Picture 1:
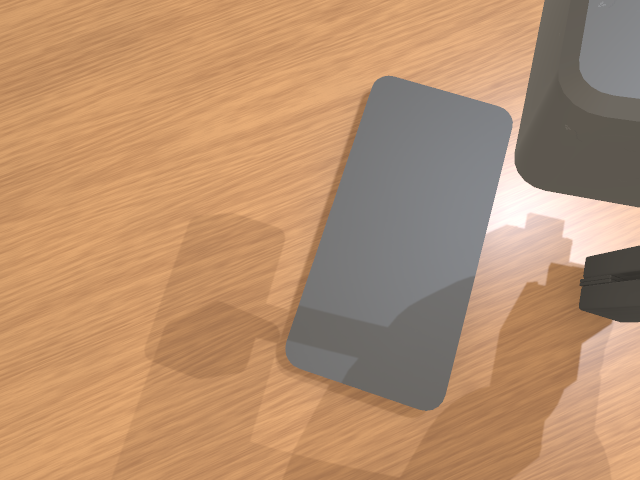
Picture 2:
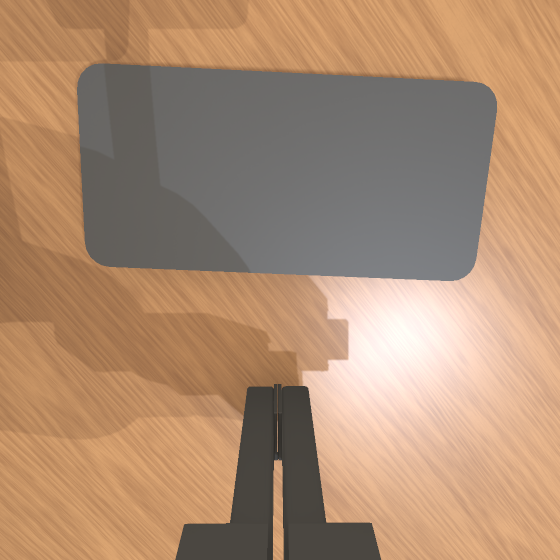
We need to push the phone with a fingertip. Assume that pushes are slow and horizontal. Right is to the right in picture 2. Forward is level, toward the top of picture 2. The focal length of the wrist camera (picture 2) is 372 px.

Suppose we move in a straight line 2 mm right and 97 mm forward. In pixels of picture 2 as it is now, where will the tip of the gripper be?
[282, 183]

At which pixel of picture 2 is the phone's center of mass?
[285, 179]

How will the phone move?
It slides along with almost no turn.
